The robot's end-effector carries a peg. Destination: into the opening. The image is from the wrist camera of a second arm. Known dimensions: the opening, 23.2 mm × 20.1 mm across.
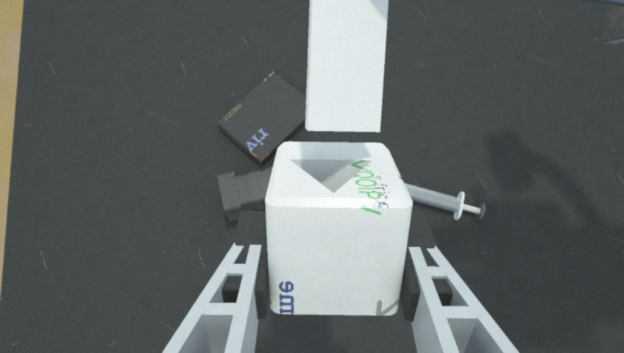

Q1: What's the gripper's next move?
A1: Tilt the peg's tail end 16.7 degrees nearer to the camera, pivoting on its leading end. Twist it 27.6 degrees anticlockwise, as seen from its tail end. Move the peg 0.5 mm to the right and 3.5 mm nearer to the camera. Then guide it straight in.
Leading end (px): [331, 130]
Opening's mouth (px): [331, 169]
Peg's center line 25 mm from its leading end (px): [335, 29]
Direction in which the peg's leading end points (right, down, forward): [-0.04, 0.99, 0.15]
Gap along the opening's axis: 9.7 mm
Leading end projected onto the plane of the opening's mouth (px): [329, 164]
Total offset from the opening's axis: 3.5 mm
